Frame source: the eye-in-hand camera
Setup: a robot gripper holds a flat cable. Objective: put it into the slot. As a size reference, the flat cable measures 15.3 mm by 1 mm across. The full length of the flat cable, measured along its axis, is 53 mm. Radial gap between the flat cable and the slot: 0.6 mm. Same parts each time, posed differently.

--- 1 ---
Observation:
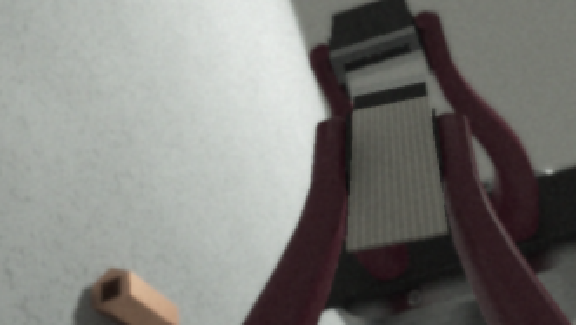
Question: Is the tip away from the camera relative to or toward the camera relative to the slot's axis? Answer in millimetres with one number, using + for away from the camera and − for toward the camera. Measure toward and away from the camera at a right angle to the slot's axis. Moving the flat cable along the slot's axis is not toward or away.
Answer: -2.2
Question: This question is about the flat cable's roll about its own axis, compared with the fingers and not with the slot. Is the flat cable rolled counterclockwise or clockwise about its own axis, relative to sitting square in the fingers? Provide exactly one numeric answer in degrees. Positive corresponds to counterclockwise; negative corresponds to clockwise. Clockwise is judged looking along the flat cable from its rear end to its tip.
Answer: 10
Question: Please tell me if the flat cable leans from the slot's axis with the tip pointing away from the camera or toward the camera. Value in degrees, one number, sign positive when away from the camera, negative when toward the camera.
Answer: -5
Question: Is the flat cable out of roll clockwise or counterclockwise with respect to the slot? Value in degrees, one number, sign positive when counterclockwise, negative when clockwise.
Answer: -5
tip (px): (389, 82)
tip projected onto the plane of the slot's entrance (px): (384, 48)

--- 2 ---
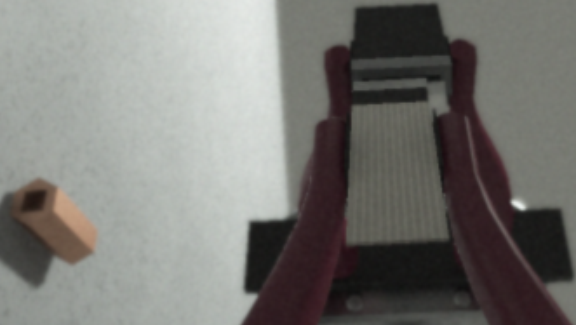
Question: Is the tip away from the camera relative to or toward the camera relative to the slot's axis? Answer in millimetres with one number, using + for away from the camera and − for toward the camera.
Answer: -1.2
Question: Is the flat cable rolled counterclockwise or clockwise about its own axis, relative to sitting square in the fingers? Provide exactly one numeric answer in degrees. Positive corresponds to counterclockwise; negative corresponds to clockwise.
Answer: 1
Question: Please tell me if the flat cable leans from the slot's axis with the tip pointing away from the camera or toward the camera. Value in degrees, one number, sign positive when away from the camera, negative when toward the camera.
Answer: 0
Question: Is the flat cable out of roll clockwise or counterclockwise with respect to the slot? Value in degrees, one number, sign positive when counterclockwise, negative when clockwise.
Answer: 1
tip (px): (389, 82)
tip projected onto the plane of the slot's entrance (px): (389, 77)

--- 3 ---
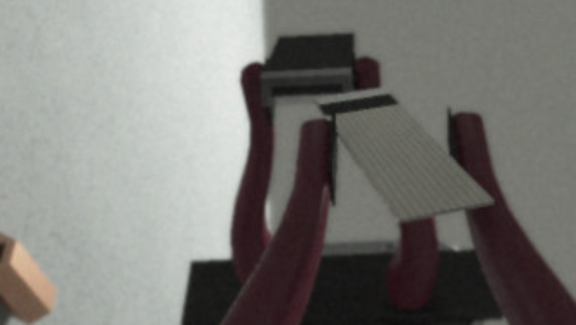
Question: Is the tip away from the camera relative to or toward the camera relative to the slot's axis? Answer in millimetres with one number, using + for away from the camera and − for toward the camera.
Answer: -6.8
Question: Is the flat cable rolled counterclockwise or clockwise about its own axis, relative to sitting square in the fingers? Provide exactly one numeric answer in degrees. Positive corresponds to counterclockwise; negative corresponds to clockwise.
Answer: 0
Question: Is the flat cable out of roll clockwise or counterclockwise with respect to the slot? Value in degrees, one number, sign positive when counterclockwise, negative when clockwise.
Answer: 0
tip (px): (349, 94)
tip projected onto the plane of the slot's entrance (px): (352, 70)

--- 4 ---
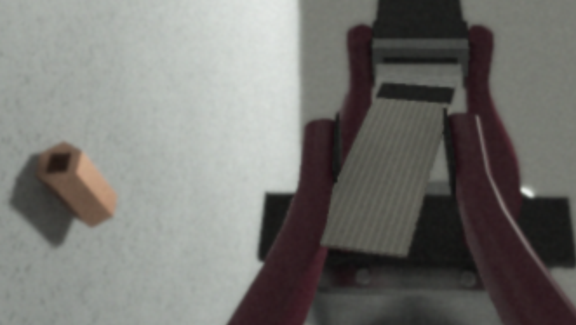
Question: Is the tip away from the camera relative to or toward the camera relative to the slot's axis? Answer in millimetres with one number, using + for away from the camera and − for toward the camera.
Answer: -1.9
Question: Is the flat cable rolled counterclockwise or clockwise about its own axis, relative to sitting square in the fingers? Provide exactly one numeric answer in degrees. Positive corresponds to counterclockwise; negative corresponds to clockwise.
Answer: 0
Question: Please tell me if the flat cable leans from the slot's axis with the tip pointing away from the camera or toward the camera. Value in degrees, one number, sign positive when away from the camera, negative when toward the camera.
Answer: -3
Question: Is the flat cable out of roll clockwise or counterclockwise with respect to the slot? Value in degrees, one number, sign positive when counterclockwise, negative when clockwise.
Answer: 2
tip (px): (421, 77)
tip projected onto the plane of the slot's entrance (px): (421, 54)

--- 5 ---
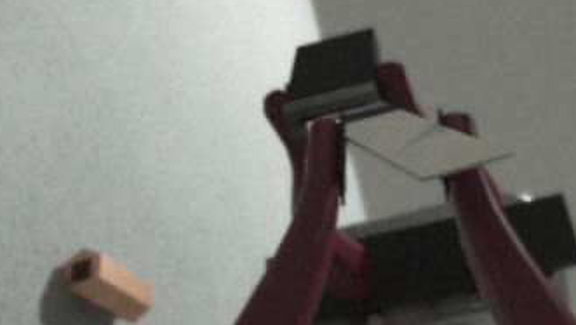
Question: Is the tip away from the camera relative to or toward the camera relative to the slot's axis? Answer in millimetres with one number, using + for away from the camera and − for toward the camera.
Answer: -5.4
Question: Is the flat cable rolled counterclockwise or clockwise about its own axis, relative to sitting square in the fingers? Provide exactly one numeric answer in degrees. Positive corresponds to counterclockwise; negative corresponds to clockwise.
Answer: 7
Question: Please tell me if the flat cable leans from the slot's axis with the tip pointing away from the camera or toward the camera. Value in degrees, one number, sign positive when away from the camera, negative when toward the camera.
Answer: 21
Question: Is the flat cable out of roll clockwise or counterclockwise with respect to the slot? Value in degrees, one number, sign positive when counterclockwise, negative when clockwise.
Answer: -9
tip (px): (349, 112)
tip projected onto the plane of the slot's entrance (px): (350, 95)

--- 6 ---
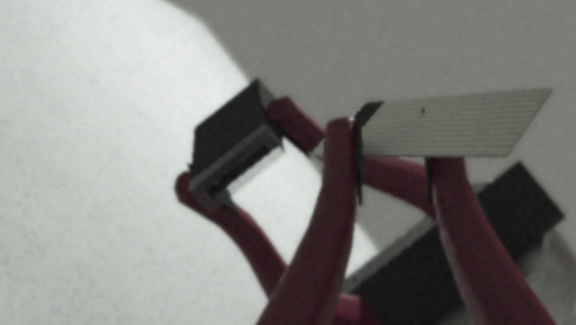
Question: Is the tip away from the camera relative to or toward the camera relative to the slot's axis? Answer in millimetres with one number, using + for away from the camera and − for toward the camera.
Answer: -8.6
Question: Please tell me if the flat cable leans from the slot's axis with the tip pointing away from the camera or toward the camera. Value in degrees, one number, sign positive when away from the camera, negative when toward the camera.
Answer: 17
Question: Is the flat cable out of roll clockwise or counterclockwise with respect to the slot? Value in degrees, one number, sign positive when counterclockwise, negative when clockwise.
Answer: -3
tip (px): (334, 129)
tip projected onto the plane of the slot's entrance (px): (329, 115)

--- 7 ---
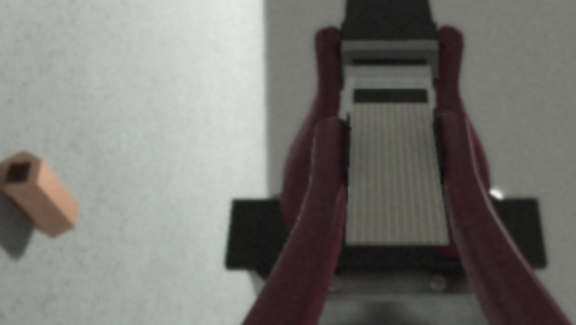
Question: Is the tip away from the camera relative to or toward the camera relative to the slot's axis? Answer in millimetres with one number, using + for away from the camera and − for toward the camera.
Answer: 0.2
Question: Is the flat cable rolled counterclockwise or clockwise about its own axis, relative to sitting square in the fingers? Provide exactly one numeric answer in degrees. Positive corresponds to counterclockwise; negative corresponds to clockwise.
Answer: -3
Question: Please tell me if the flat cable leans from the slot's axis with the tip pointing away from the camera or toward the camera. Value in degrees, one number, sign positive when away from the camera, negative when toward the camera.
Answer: 0
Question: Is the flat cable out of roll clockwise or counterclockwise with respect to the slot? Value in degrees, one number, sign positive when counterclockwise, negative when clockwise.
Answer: 0
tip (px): (389, 81)
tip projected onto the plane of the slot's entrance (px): (388, 65)

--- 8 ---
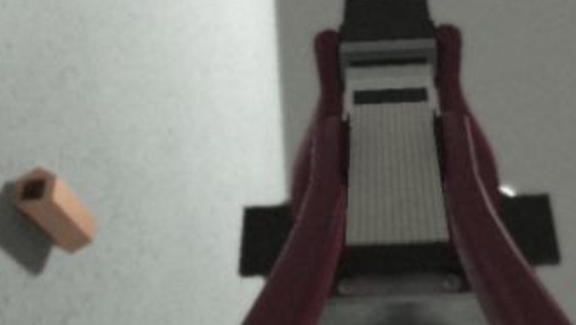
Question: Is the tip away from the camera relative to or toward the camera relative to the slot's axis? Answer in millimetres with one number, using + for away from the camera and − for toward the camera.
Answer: 0.0
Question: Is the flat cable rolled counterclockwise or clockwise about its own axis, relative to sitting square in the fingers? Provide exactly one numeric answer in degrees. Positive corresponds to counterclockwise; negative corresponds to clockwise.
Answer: 0
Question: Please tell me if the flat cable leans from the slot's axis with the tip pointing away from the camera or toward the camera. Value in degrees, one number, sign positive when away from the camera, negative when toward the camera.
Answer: 0
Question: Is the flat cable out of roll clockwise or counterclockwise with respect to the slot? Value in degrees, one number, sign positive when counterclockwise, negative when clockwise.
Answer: 0
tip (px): (389, 82)
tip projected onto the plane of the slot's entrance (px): (388, 64)
